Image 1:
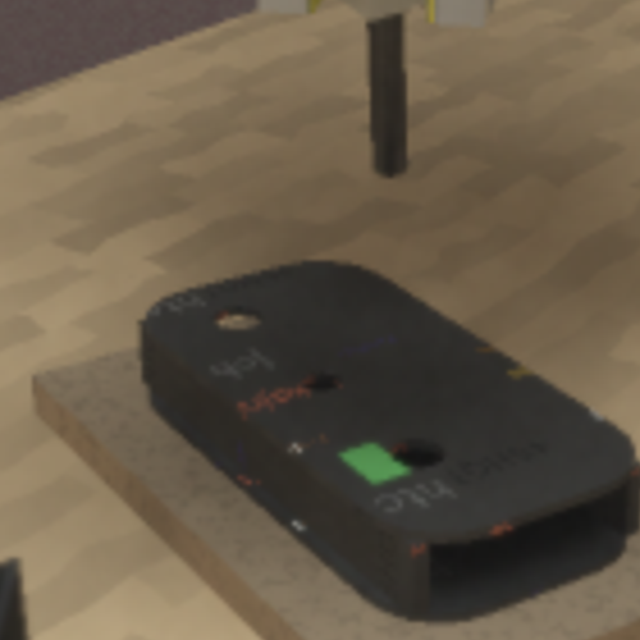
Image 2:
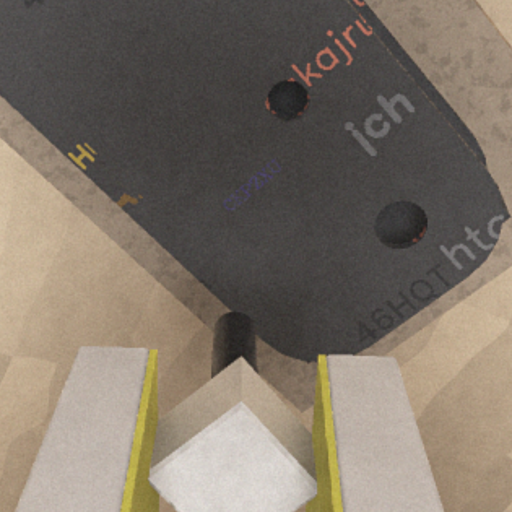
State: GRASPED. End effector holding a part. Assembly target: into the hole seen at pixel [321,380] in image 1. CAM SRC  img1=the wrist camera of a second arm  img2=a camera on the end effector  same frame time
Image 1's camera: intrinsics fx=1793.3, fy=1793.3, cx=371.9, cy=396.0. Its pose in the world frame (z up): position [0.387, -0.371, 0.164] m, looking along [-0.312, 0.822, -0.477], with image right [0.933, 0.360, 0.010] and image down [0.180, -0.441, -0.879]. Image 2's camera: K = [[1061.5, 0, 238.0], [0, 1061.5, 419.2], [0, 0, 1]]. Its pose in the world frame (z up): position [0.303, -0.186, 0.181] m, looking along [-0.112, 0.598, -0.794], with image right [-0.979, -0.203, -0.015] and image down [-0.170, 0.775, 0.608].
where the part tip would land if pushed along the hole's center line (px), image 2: (237, 233)
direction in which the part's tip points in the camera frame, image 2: [0.00, -0.44, 0.90]
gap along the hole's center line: 29.2 mm
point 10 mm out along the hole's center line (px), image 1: (321, 326)
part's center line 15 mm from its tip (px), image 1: (387, 91)

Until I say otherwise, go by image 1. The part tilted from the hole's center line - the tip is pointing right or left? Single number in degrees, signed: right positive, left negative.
3
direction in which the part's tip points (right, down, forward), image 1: [0.03, 0.77, 0.63]
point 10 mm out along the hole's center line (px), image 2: (289, 126)

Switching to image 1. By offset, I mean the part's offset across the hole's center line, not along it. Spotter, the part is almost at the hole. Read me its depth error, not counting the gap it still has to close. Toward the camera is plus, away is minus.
-20.8 mm

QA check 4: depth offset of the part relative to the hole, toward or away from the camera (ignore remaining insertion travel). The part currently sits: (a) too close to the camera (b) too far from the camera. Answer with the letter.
b
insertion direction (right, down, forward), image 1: [-0.01, 0.88, 0.48]
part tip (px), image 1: (390, 170)
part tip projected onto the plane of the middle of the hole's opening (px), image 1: (387, 325)
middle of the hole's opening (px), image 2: (288, 101)
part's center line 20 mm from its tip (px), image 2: (234, 387)
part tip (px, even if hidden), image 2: (234, 329)

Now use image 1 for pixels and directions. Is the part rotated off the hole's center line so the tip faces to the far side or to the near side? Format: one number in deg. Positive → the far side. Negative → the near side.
11

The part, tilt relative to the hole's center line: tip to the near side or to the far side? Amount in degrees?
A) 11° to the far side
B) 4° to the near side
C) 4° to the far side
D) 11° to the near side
A

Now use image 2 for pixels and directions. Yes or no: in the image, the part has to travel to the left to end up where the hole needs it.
No

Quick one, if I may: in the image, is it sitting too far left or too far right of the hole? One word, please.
left
